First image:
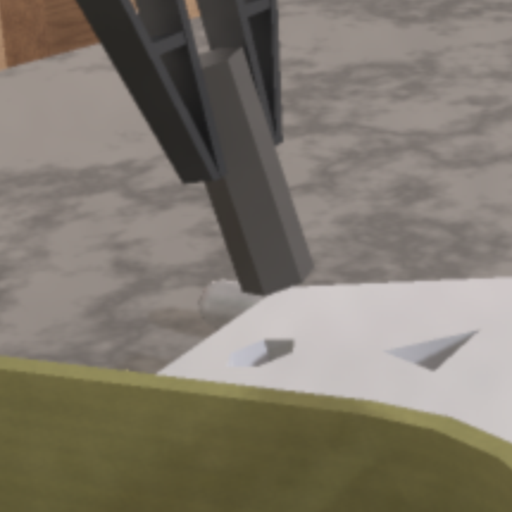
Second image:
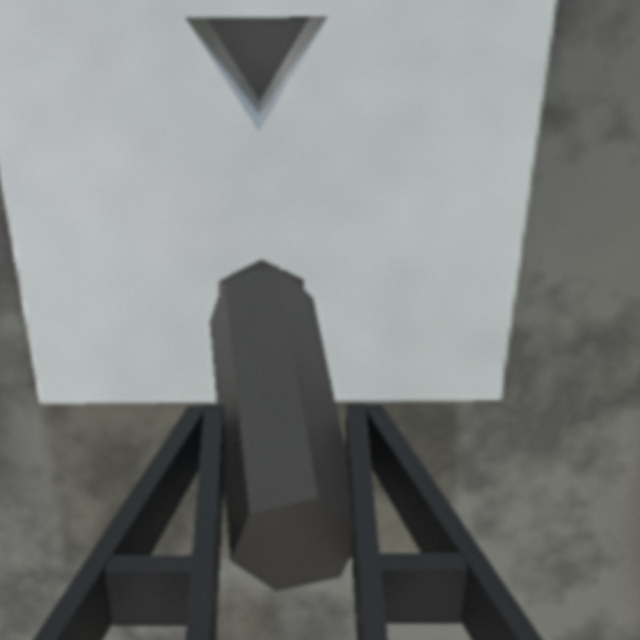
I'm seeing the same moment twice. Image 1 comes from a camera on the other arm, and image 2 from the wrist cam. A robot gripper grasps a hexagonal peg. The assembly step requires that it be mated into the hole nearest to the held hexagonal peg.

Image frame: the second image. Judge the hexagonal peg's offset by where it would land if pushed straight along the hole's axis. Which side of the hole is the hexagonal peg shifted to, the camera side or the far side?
The camera side, 6.4 mm.
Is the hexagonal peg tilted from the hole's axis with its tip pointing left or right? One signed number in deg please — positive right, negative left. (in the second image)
-5
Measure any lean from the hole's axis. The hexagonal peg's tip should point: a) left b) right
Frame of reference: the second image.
b
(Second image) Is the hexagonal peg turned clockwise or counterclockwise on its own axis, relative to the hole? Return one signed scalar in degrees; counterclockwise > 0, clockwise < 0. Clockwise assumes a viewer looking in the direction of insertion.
-18
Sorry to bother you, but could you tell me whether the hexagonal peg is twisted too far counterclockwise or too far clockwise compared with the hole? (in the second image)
Clockwise
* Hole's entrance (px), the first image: [260, 352]
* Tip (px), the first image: [278, 279]
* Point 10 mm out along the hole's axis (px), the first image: [242, 286]
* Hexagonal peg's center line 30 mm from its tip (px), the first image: [209, 74]
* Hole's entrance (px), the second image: [262, 302]
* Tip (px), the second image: [261, 309]
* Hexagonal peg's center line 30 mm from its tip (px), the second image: [293, 527]
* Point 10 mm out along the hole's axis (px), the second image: [261, 357]
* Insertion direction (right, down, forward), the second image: [0.00, -0.63, 0.78]
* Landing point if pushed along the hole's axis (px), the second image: [262, 251]
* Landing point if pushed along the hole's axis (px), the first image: [297, 352]
